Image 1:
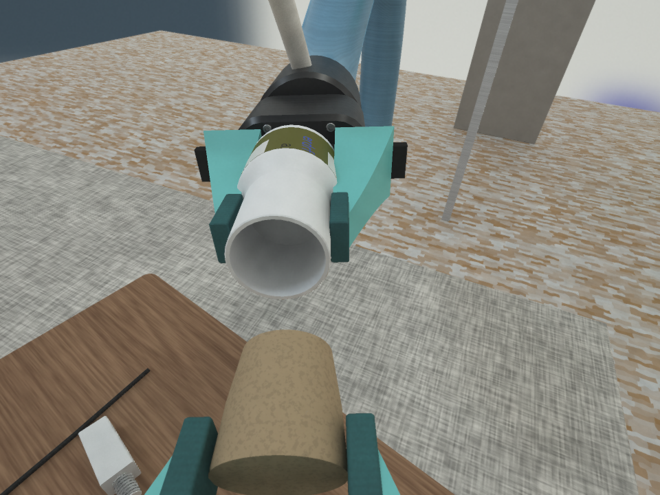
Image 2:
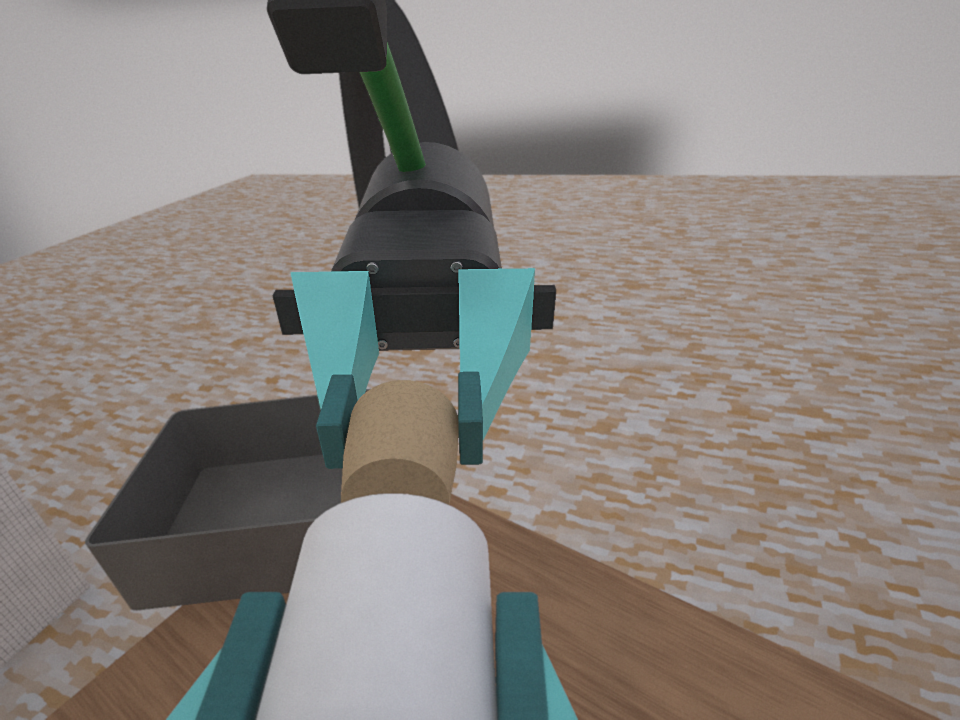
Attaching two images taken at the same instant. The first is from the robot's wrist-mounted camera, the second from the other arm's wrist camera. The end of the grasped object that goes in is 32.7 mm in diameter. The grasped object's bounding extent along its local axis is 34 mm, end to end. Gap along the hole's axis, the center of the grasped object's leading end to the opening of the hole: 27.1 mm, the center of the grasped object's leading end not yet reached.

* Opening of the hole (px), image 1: [277, 260]
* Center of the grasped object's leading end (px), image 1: [287, 355]
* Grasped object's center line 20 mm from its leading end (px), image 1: [283, 419]
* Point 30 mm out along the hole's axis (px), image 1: [266, 324]
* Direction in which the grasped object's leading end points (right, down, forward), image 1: [-0.02, -0.69, 0.72]
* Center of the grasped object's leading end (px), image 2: [395, 501]
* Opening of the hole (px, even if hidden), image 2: [397, 552]
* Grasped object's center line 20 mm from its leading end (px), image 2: [401, 455]
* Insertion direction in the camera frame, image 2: [0.04, 0.59, -0.81]
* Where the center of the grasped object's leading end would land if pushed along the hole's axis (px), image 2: [384, 599]
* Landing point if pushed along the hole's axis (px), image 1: [294, 296]
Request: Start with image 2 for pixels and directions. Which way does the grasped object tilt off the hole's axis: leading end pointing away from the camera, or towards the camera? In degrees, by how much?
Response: 8.8° towards
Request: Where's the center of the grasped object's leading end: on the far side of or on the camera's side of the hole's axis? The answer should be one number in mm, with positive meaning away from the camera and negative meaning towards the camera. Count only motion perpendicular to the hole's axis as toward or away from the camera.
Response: +17.5
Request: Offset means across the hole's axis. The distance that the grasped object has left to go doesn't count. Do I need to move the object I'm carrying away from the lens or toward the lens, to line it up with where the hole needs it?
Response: I need to move it toward the lens.
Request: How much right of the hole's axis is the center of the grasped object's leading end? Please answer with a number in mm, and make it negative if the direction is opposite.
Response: -1.6
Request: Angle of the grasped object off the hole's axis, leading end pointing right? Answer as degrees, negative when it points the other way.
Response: -0.7
